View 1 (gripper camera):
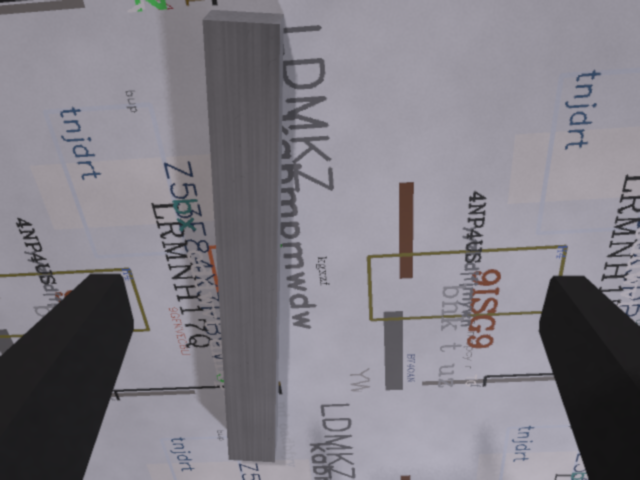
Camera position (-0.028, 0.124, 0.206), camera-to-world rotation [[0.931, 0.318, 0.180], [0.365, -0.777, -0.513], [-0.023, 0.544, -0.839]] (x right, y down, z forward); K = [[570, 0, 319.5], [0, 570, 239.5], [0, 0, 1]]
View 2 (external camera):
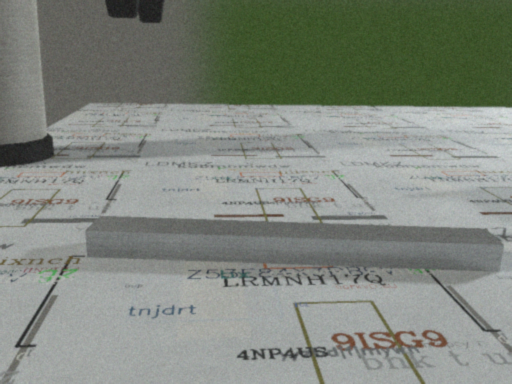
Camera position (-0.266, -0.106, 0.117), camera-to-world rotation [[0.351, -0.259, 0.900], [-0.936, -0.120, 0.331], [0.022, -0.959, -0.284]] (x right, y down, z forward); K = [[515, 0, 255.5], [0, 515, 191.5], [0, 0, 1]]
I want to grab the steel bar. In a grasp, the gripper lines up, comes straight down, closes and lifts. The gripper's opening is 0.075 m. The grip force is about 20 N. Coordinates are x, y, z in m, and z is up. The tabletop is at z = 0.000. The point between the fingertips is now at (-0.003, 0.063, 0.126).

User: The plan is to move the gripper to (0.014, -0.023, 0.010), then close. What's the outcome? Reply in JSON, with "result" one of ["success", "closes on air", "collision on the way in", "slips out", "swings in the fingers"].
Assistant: {"result": "success"}

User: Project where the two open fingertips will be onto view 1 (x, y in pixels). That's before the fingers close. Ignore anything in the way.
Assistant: (210, 286) and (382, 287)

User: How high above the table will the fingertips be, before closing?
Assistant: 0.010 m

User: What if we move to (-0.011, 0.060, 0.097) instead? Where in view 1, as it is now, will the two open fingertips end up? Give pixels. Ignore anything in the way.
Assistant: (129, 215) and (464, 216)

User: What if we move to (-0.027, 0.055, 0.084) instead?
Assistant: (78, 184) and (387, 185)

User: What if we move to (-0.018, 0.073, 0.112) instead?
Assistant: (84, 190) and (482, 190)

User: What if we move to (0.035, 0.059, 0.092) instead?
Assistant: (317, 270) and (623, 271)

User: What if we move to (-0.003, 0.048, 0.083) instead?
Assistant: (168, 235) and (459, 236)
